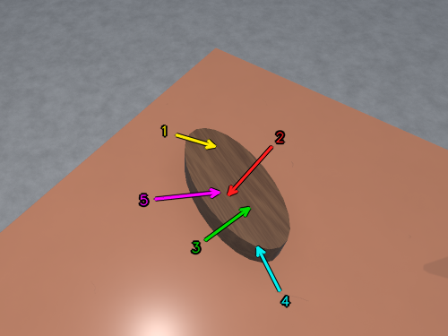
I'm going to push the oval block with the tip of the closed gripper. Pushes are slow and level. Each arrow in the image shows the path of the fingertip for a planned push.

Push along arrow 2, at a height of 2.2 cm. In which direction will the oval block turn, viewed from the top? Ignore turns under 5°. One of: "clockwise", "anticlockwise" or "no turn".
no turn
